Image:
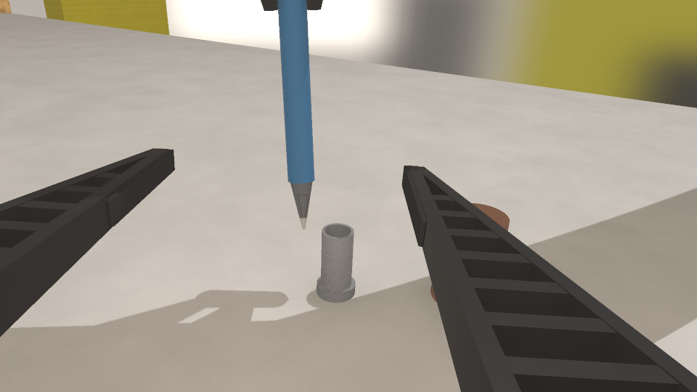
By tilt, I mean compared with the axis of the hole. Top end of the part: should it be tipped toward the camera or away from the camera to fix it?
toward

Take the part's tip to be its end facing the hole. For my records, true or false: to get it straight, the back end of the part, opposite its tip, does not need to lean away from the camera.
True

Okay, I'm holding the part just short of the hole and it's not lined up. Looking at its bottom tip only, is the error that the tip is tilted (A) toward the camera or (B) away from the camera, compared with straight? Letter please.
A

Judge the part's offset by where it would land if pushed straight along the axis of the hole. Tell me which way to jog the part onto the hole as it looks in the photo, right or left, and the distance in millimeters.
Right, 16.1 millimeters

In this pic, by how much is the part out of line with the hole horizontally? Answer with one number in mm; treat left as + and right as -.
+16.1 mm

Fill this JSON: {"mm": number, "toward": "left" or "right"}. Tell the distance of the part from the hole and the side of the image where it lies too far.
{"mm": 16.1, "toward": "left"}

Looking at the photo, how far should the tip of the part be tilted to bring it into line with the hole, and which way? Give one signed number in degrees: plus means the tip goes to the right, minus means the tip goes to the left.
-3°
